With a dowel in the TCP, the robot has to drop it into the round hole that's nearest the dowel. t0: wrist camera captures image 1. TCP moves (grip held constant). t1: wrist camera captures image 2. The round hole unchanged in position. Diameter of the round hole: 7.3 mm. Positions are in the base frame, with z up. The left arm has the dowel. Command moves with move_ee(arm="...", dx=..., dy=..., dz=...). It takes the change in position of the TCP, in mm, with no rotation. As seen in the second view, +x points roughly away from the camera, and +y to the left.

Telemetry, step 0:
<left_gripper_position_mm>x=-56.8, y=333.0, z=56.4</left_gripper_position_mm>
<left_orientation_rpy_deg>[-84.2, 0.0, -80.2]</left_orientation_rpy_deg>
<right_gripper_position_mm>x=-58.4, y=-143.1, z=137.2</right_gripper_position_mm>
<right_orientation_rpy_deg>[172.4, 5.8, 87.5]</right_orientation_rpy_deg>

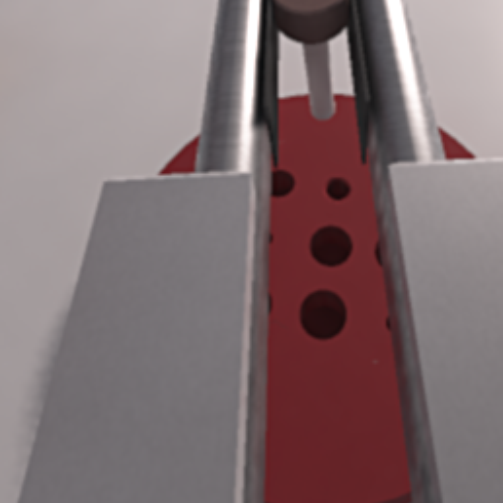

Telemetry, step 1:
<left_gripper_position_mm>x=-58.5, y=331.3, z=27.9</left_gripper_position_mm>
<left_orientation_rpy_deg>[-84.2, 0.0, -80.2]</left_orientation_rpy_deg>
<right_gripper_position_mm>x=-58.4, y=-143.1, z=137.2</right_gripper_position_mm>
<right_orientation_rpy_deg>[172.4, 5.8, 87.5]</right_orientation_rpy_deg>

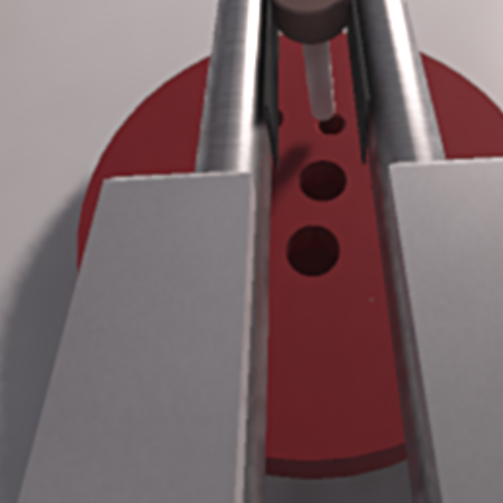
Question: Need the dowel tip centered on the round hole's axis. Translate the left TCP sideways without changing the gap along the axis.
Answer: move_ee(arm="left", dx=0.2, dy=-2.0, dz=0.0)
